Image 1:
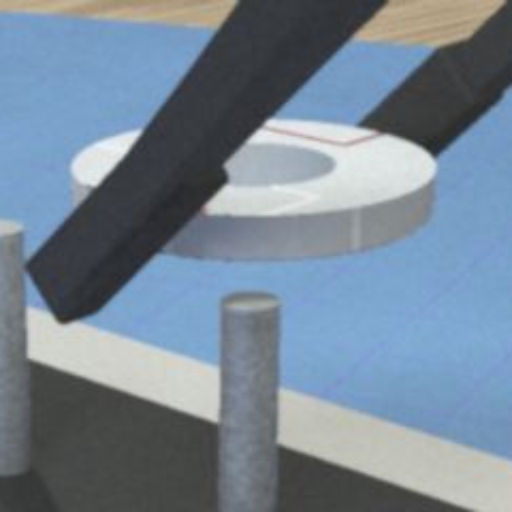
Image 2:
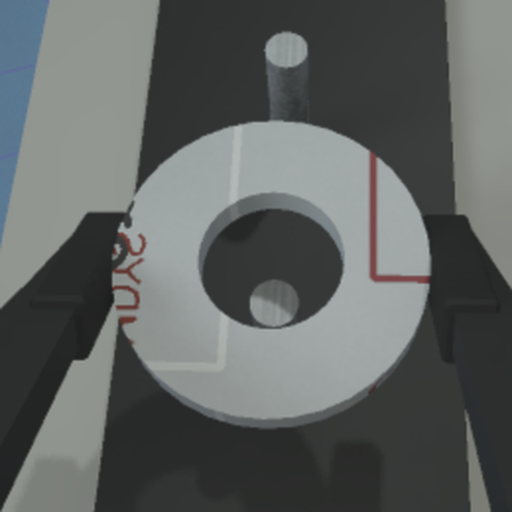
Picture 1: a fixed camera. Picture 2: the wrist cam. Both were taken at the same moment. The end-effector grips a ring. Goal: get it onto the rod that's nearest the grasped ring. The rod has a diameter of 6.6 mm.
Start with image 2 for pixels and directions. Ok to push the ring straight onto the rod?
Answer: Yes. It's lined up and straight, so slide it straight on.
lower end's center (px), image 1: (251, 208)
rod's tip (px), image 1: (250, 300)
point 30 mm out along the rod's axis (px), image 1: (254, 22)
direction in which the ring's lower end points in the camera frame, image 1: [0.02, 0.90, 0.43]
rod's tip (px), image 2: (274, 302)
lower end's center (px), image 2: (273, 272)
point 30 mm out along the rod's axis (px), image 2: (262, 206)
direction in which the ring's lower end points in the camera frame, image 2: [0.00, 0.49, 0.87]
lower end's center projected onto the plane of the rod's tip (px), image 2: (276, 301)
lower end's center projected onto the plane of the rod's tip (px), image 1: (250, 299)
